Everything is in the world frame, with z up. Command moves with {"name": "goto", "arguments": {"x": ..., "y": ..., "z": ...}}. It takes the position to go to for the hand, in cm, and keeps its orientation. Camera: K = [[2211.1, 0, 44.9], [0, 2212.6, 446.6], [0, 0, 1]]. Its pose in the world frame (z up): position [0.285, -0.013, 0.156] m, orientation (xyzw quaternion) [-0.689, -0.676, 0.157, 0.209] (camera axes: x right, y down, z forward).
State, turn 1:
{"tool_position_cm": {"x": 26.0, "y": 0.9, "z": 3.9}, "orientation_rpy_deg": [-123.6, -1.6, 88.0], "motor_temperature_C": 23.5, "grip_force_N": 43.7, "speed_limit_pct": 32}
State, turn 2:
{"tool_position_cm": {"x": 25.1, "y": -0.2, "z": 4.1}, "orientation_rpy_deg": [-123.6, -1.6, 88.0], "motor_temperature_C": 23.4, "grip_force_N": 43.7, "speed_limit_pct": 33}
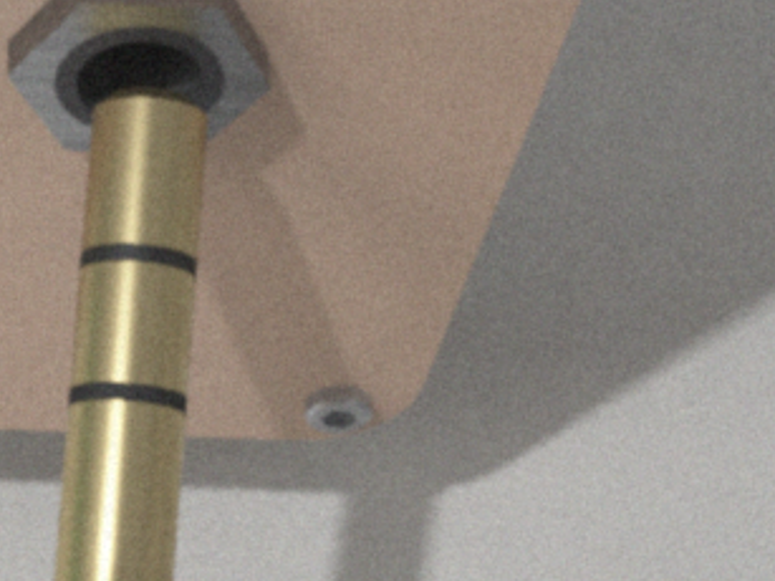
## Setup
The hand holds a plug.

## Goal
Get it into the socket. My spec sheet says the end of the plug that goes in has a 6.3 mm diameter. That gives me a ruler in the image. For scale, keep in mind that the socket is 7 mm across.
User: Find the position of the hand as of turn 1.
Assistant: {"x": 26.0, "y": 0.9, "z": 3.9}
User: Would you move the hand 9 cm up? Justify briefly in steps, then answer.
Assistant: Now at {"x": 25.1, "y": -0.2, "z": 4.1}
Move by {"x": 0.0, "y": 0.0, "z": 9.0}
x: 25.1 + 0.0 = 25.1
y: -0.2 + 0.0 = -0.2
z: 4.1 + 9.0 = 13.1
So: {"name": "goto", "arguments": {"x": 25.1, "y": -0.2, "z": 13.1}}
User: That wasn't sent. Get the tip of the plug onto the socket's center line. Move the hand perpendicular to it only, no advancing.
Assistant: {"name": "goto", "arguments": {"x": 25.1, "y": -0.3, "z": 4.1}}
